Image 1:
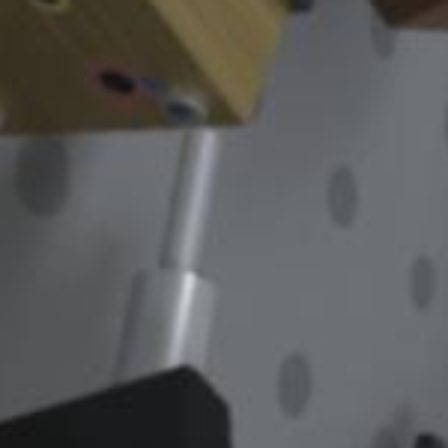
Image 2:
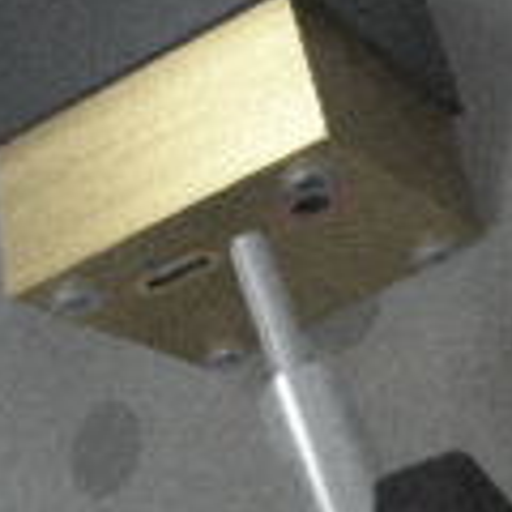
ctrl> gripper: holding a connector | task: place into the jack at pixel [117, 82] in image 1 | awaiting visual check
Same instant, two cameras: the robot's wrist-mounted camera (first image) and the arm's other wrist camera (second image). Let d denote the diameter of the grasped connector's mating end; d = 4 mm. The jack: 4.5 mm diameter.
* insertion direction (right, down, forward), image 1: [0.32, -0.71, 0.63]
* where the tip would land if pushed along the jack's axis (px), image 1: (227, 68)
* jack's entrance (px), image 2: (311, 205)
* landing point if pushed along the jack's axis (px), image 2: (228, 166)
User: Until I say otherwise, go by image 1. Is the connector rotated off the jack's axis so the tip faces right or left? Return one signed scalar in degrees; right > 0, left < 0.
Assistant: -10
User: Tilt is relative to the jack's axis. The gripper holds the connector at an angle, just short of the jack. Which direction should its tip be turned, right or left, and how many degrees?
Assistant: Right, 10 degrees
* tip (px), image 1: (203, 132)
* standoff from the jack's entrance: 0.88 cm
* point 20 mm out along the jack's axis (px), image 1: (55, 222)
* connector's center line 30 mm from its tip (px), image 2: (343, 503)
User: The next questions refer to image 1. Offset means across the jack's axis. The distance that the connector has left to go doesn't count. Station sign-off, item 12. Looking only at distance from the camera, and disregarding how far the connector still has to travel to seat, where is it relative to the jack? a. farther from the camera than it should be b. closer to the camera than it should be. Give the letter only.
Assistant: b
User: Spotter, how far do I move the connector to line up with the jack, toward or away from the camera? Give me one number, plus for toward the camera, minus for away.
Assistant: -11.9 mm
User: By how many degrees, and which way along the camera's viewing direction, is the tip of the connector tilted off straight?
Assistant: 3° toward the camera
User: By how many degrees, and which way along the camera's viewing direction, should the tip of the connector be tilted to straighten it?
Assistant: 3° away from the camera
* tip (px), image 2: (246, 240)
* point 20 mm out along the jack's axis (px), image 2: (354, 368)
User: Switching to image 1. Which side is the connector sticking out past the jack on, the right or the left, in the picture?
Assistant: right
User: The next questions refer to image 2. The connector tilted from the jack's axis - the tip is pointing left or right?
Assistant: left
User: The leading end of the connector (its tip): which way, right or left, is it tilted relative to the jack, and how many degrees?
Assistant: Left, 6°
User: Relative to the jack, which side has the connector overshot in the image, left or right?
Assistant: Left
